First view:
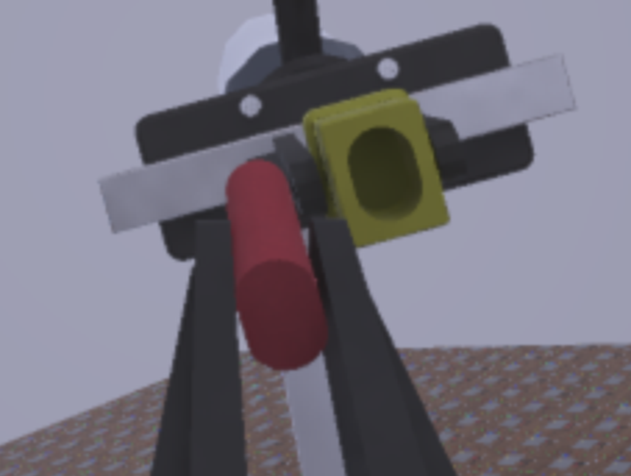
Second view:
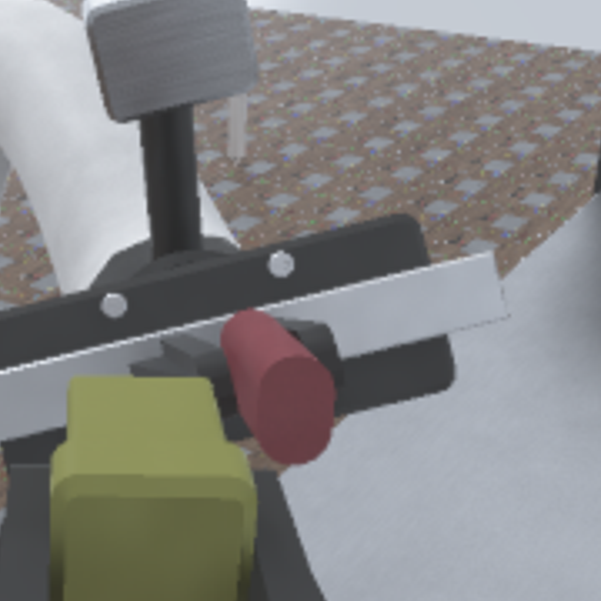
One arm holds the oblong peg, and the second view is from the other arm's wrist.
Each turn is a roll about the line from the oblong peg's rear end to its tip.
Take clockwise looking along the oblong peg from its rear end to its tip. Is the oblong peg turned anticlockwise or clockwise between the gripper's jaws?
anticlockwise
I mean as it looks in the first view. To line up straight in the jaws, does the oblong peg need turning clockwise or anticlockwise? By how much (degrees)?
clockwise, 15.3°
